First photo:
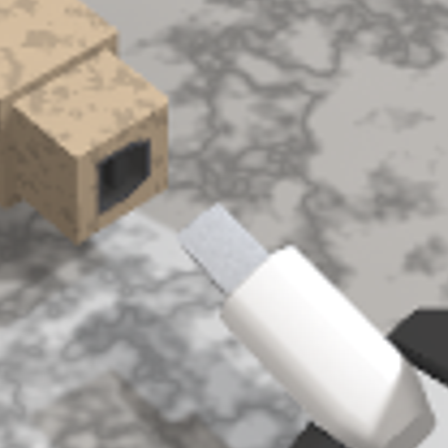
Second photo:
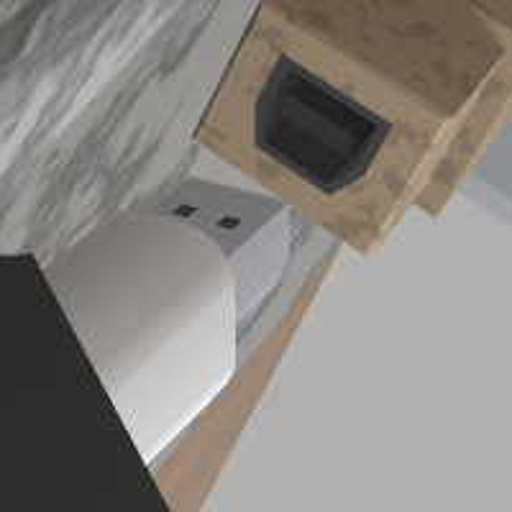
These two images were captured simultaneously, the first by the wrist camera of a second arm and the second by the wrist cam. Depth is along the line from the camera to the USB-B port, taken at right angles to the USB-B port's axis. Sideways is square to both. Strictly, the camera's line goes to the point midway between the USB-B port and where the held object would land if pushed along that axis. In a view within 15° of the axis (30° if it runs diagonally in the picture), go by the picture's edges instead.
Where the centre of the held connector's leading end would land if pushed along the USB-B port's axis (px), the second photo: (320, 143)
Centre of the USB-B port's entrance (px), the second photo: (313, 130)
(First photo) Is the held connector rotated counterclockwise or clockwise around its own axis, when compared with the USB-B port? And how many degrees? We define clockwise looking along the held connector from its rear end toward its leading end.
Counterclockwise, 26°
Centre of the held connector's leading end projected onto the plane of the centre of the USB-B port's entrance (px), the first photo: (128, 166)
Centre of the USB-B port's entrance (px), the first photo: (123, 173)
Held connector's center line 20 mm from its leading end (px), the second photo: (113, 346)
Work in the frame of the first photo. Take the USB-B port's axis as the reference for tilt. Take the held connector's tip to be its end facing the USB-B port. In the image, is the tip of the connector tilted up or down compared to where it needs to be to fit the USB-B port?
up
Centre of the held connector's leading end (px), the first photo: (204, 229)
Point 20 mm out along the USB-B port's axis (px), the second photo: (207, 247)
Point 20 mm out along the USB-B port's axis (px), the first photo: (223, 257)
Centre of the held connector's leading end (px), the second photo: (240, 231)
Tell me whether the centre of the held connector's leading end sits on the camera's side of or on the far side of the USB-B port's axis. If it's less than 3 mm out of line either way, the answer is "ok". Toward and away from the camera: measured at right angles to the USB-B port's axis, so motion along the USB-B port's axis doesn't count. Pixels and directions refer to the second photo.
ok
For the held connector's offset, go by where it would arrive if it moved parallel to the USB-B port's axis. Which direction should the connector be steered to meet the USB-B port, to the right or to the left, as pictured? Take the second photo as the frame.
It should be steered to the left.
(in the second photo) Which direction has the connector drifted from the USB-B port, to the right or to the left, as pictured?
It has drifted to the right.
